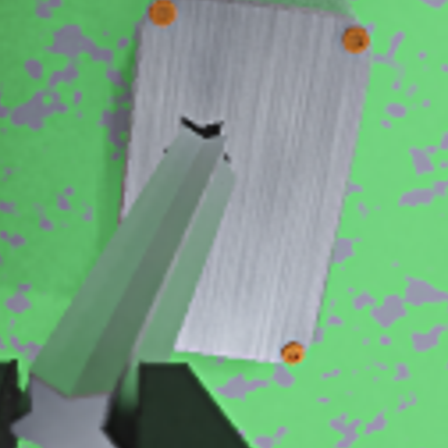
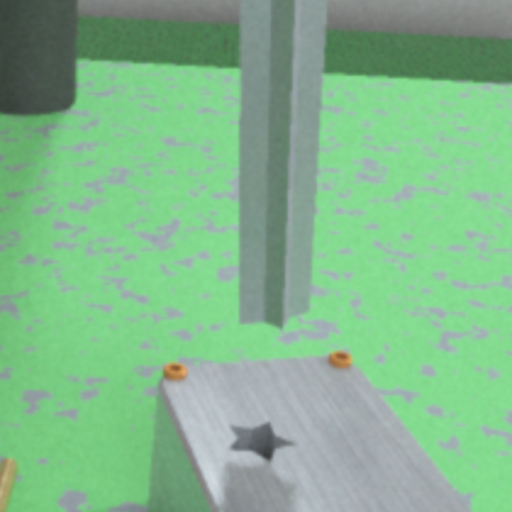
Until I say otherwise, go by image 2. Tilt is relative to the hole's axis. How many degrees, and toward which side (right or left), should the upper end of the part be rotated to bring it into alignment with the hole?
7° to the right

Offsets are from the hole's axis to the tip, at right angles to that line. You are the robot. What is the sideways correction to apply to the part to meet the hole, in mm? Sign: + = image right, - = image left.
+2.1 mm

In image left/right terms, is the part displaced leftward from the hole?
Yes

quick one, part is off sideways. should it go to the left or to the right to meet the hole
to the right

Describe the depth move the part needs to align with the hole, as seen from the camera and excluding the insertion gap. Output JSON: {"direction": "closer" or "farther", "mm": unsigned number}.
{"direction": "closer", "mm": 7.6}

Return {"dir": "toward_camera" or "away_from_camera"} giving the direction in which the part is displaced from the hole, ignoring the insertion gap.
{"dir": "away_from_camera"}
